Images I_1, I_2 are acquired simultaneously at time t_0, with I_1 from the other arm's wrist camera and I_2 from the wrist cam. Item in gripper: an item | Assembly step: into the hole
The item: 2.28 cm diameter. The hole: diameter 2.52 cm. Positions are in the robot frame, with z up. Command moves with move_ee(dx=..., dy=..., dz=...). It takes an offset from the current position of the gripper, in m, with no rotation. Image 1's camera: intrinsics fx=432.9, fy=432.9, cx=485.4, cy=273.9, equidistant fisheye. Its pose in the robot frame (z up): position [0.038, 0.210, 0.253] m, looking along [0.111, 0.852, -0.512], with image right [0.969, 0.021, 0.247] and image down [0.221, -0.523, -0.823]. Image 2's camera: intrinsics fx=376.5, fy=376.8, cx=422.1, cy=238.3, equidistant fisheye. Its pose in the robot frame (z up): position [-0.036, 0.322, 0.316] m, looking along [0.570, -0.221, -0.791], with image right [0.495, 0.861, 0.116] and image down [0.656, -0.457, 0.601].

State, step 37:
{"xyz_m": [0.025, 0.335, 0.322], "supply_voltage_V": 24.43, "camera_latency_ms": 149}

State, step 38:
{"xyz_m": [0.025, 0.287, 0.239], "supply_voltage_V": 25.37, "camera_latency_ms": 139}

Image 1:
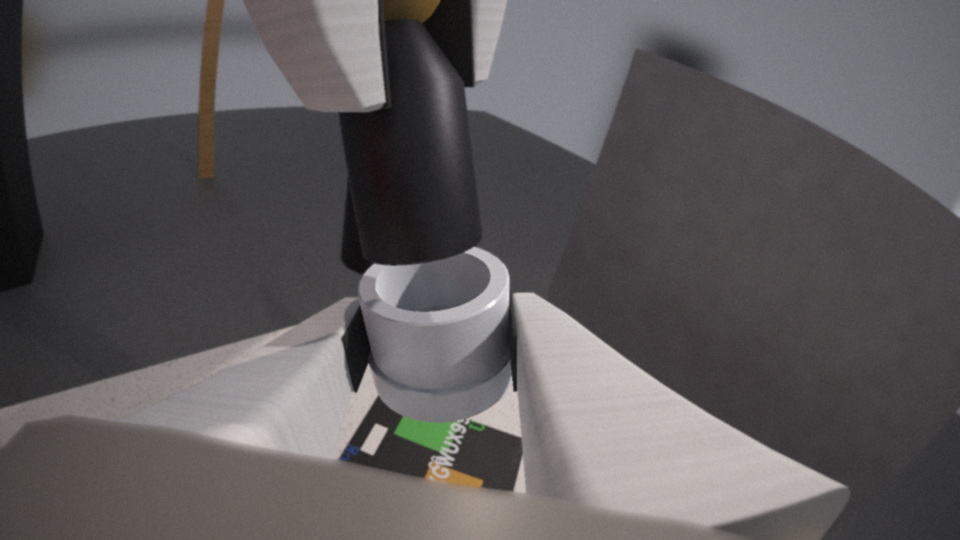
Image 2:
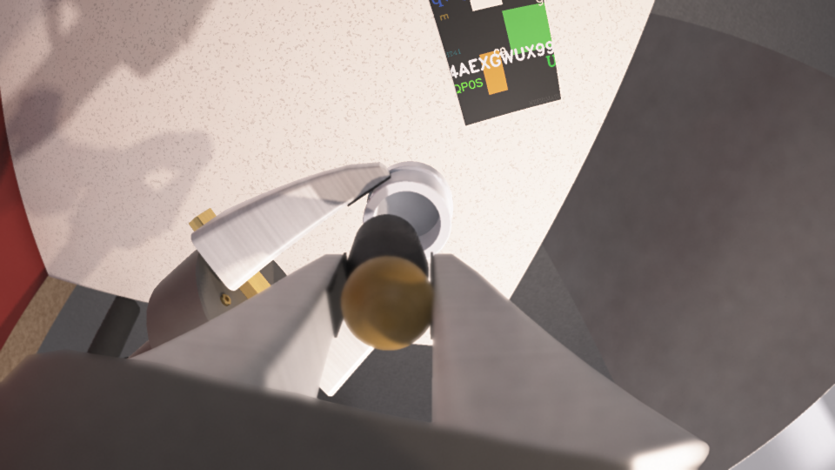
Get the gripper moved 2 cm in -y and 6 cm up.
move_ee(dx=0.000, dy=-0.020, dz=0.060)
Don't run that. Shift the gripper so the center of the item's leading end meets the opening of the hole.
move_ee(dx=0.003, dy=0.007, dz=-0.011)
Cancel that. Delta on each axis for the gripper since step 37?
[0.000, -0.048, -0.083]
